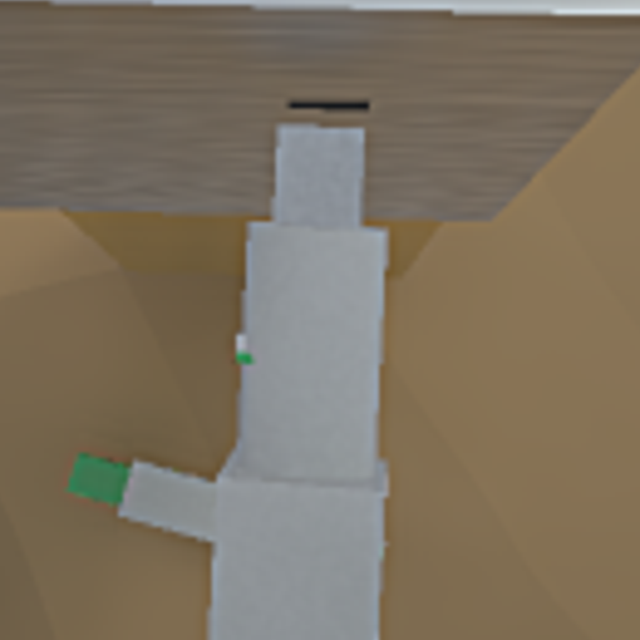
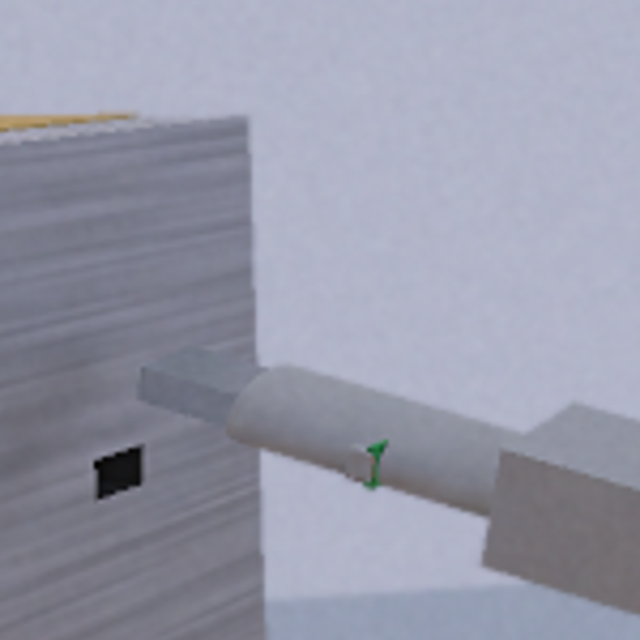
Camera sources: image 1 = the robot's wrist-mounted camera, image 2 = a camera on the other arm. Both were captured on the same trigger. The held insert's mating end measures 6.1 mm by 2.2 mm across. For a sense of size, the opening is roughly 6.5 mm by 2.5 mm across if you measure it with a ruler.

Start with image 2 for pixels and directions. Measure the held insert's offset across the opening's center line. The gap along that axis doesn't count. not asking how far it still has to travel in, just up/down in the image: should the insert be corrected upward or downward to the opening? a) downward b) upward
a
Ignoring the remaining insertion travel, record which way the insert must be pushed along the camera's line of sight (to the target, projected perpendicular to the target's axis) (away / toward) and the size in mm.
Away, 1 mm
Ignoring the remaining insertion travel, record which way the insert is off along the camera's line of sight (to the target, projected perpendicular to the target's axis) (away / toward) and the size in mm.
Toward, 1 mm
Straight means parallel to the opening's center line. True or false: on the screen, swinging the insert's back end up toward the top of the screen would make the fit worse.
False
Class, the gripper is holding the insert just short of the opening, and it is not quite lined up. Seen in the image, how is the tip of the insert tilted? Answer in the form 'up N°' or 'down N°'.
up 15°
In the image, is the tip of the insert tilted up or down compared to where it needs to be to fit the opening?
up
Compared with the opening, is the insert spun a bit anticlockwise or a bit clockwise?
anticlockwise
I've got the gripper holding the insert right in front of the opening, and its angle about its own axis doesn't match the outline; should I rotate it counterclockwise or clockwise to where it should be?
Rotate it 6° clockwise.
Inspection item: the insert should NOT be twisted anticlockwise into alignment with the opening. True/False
True
